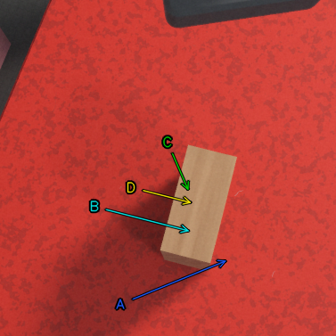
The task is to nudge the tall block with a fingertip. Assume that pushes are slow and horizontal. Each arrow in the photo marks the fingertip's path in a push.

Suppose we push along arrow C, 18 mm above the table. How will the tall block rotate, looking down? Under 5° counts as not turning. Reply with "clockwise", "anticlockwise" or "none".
clockwise
